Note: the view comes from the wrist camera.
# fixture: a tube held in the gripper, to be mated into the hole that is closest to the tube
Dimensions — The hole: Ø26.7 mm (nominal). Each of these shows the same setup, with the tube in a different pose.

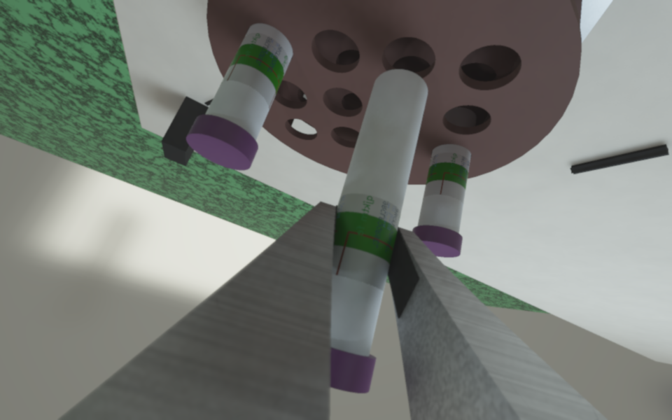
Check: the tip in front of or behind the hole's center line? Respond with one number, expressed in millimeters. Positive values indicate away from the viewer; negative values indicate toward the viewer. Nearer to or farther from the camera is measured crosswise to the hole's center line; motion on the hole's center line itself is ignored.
0.0

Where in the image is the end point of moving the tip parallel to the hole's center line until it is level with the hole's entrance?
[408, 60]

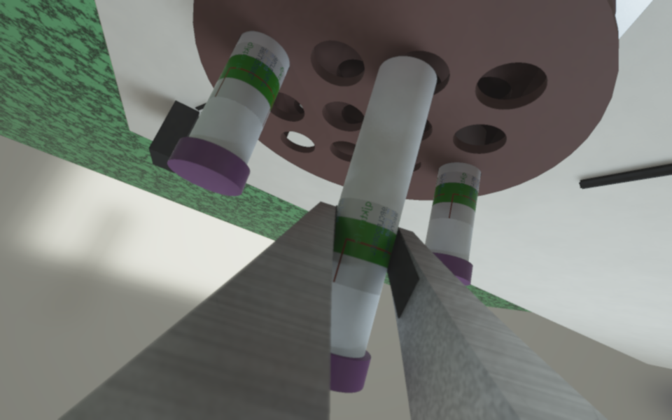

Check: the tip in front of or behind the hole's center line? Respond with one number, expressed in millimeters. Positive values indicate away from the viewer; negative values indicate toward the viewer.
-1.1

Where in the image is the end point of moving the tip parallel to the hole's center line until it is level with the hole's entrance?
[408, 72]

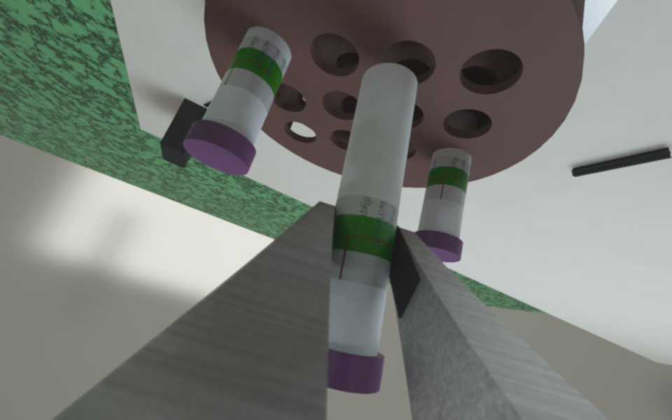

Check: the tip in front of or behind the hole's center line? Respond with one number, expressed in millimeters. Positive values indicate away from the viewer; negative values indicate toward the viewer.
-2.2

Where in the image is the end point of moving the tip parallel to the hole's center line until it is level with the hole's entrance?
[396, 58]

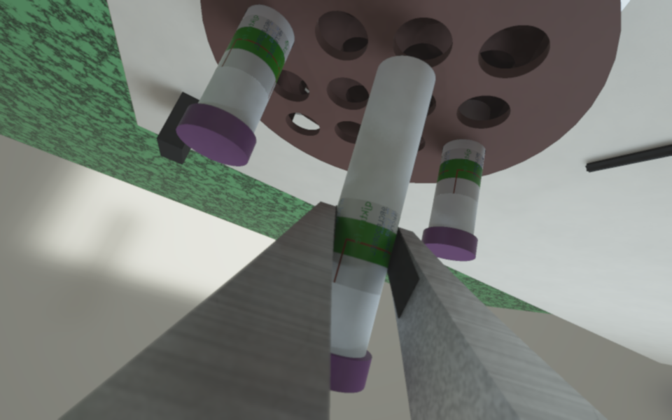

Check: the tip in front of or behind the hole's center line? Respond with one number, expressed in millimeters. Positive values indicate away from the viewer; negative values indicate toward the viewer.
2.3

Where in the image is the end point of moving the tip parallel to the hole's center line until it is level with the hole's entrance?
[413, 48]

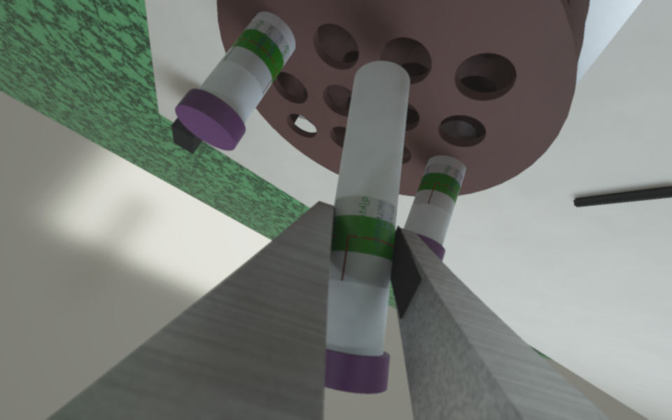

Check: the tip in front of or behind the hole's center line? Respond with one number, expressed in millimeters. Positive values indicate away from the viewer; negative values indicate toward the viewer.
-2.3

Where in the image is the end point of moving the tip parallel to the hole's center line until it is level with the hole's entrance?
[395, 53]

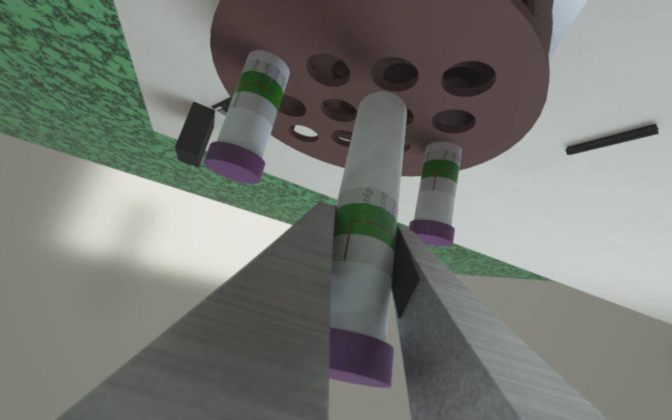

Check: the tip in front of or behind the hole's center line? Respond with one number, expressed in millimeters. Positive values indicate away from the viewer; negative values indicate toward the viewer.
1.7

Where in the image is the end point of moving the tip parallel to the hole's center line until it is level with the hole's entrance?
[389, 77]

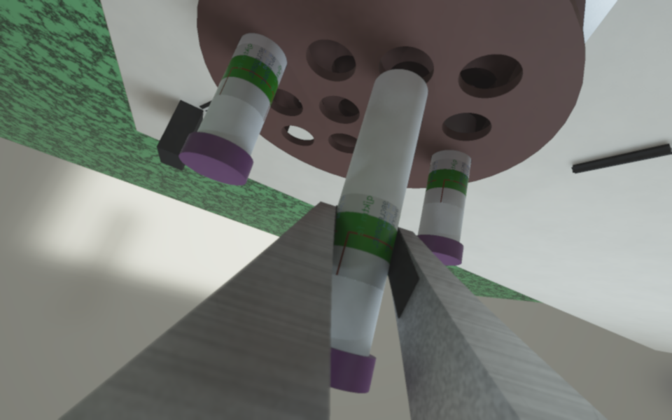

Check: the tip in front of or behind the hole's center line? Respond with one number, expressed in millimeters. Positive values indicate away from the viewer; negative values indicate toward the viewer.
1.9

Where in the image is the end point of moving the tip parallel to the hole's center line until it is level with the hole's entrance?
[404, 72]

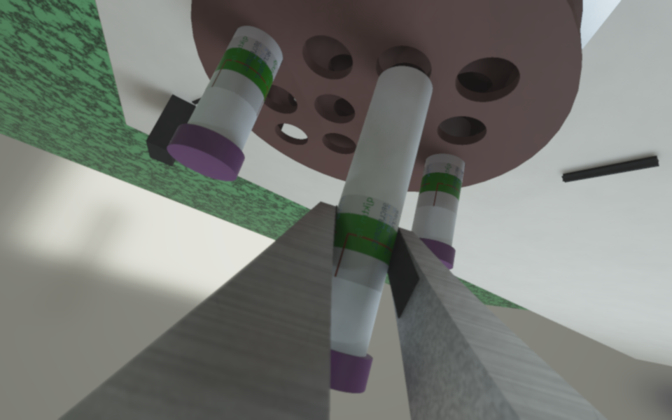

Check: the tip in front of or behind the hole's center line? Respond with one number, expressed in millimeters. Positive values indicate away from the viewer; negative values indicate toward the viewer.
0.5

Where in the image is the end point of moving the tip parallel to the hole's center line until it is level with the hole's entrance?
[408, 71]
